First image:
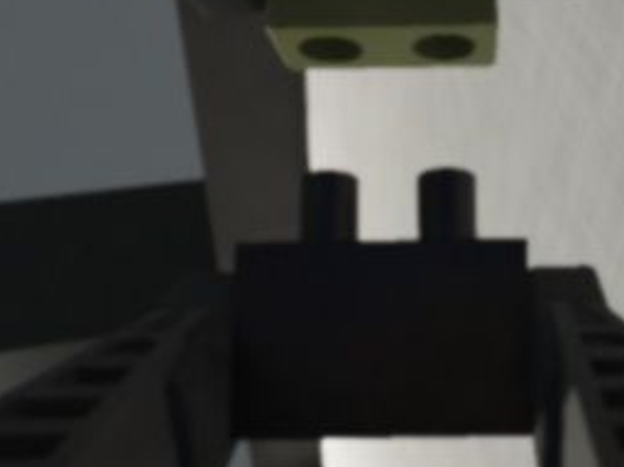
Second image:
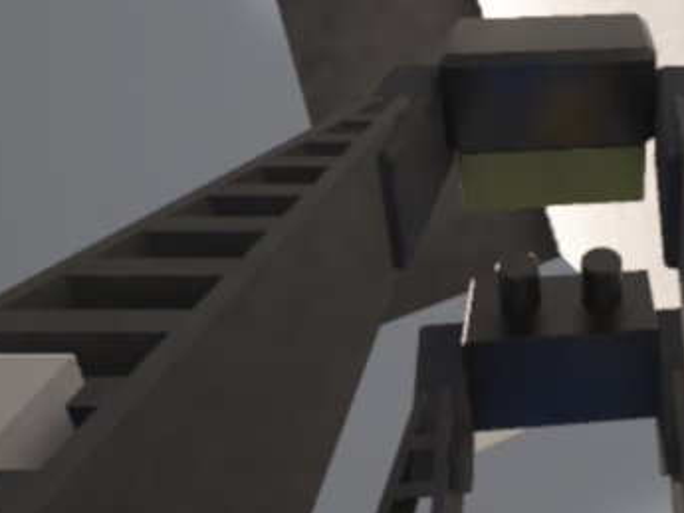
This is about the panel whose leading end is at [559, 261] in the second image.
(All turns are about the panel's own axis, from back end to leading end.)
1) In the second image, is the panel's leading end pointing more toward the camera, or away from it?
toward
